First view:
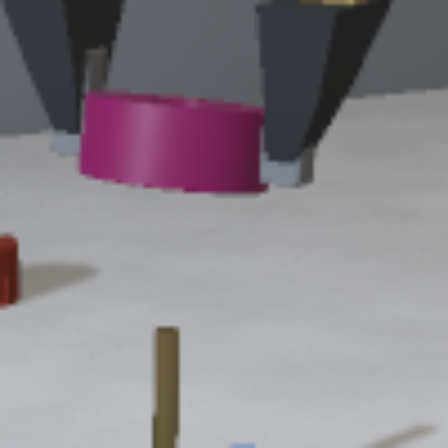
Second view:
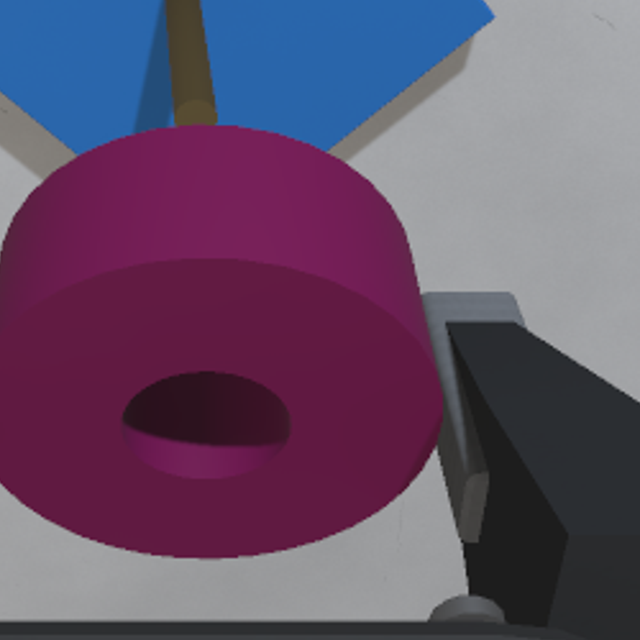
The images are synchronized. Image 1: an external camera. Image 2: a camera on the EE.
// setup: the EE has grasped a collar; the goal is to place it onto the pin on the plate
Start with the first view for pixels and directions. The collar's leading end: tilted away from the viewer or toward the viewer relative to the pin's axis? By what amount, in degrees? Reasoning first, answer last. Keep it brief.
If it were straight, the collar would be seen about 80° from end-on
It's seen about 85° from end-on
Its back end leans 85 - 80 = 5° away from the viewer, so its leading end points toward the viewer
Final answer: toward, 5°
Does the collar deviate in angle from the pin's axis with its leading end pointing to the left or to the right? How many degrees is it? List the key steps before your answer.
Leading end at (171, 181)
10 mm back along its center line: (177, 139)
If it were straight, that would be at (172, 140)
The difference has a component of 4.7 px to the right
At about 4.2 px/mm, that's 4.7 / 4.2 = 1.1 mm
Its back end leans asin(1.1 / 10) = 6° that way, so its leading end points to the left
Final answer: left, 6°
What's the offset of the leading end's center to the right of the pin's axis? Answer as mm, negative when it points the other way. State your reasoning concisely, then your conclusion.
Leading end at (171, 181), pin at (166, 330)
Gap along the axis ≈ 37.4 mm
Pushed straight on, it lands at (170, 330)
Its miss has a component of 3.6 px to the right
Scale that way ≈ 4.07 px/mm
Offset = 3.6 / 4.07 = 0.9 mm
Final answer: 0.9
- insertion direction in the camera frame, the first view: [0.04, 0.95, 0.30]
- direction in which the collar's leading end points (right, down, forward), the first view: [-0.09, 0.97, 0.24]
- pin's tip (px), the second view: (195, 119)
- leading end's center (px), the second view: (205, 286)
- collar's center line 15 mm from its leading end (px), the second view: (206, 394)
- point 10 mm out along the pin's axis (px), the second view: (200, 156)
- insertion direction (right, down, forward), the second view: [-0.06, -0.48, 0.87]
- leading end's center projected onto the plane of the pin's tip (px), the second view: (188, 119)
